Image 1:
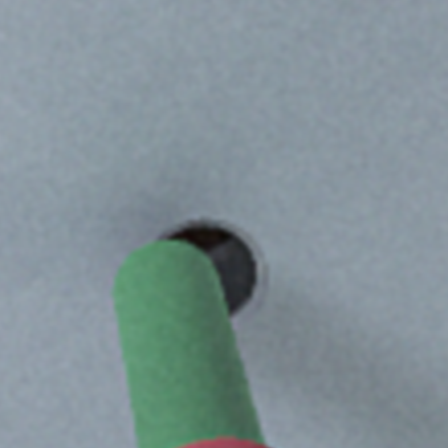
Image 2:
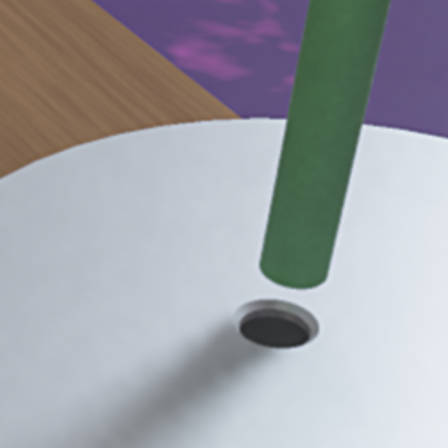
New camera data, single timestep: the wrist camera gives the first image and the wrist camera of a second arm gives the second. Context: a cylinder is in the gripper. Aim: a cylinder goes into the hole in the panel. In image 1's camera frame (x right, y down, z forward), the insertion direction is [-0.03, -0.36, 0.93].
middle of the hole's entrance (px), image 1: x=204, y=279
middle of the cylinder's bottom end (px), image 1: x=166, y=290
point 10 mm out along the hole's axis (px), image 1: x=210, y=324
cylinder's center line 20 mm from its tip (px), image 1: x=186, y=380
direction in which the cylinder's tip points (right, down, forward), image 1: [-0.07, -0.32, 0.94]
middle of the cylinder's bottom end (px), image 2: x=293, y=269
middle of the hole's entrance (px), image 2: x=275, y=323
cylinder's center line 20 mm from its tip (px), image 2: x=321, y=136
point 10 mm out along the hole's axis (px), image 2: x=285, y=259
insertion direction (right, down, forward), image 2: [-0.05, 0.80, 0.59]
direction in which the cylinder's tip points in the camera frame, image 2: [-0.08, 0.77, 0.63]
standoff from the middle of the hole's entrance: 6.4 mm
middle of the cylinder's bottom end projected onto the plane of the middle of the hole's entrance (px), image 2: x=287, y=308
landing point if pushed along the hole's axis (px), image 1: x=163, y=263
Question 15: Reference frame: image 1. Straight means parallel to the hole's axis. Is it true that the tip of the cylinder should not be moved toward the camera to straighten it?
No
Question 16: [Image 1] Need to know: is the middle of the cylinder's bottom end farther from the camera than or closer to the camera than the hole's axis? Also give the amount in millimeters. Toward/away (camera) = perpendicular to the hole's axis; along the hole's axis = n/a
2.0 mm closer
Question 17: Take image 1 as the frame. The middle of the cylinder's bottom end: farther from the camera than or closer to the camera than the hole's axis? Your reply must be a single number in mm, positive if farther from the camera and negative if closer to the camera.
-2.0
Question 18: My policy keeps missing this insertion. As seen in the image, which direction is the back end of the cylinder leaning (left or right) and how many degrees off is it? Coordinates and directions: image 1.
Right, 3 degrees
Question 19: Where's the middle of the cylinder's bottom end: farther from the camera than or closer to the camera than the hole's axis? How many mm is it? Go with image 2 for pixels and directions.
3.8 mm farther
